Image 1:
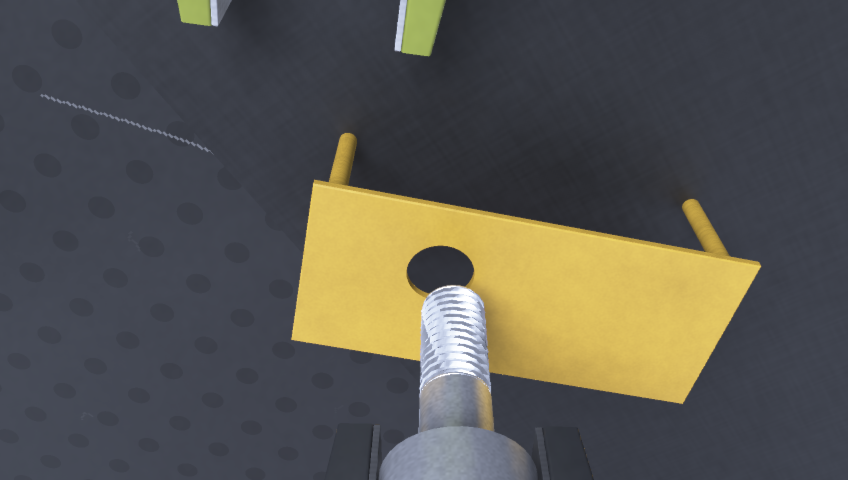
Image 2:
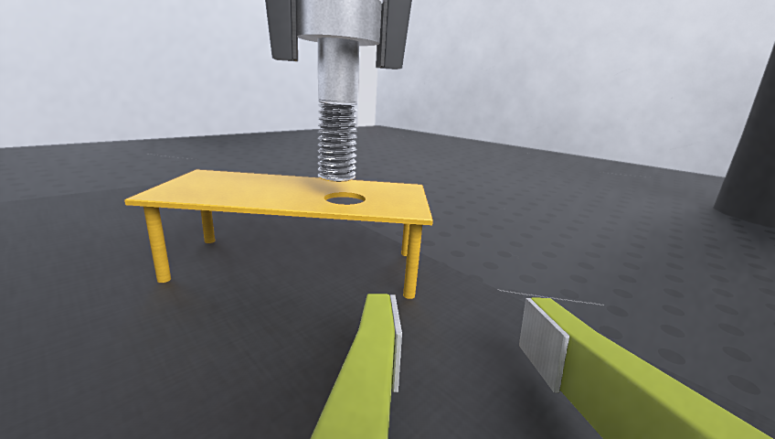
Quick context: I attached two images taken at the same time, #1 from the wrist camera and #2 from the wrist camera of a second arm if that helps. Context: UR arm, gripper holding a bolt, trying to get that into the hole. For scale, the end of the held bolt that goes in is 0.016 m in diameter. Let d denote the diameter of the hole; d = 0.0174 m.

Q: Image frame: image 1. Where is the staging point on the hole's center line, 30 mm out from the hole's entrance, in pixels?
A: [440, 354]
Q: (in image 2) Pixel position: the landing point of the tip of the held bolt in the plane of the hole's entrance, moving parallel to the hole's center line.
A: [336, 194]
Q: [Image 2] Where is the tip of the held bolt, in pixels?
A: [336, 177]
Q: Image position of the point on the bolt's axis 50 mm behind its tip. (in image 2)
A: [338, 46]
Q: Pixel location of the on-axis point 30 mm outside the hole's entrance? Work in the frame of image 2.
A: [346, 124]
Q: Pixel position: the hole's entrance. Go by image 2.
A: [344, 198]
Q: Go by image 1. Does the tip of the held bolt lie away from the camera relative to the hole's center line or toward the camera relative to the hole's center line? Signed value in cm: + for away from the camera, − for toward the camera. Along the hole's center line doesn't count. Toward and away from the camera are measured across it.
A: 0.53
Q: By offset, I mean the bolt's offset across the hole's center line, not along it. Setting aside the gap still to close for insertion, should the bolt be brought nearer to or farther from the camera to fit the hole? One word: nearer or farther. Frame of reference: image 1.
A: nearer
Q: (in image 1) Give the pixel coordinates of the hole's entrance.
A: [440, 273]
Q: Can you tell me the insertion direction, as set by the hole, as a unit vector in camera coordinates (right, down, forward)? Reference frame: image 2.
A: [-0.06, 0.93, 0.35]
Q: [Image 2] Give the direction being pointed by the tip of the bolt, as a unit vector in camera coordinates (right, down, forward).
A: [-0.06, 0.93, 0.35]
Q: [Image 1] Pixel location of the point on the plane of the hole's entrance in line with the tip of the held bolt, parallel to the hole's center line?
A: [452, 290]
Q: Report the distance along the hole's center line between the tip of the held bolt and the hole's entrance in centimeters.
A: 0.75 cm
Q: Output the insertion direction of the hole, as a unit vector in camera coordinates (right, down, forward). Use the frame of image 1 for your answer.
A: [0.02, -0.55, 0.83]
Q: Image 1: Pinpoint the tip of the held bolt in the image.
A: [452, 308]
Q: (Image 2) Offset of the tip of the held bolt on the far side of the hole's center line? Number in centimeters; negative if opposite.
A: 0.50
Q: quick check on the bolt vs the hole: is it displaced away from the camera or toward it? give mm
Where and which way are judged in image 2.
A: away from the camera, 5.0 mm
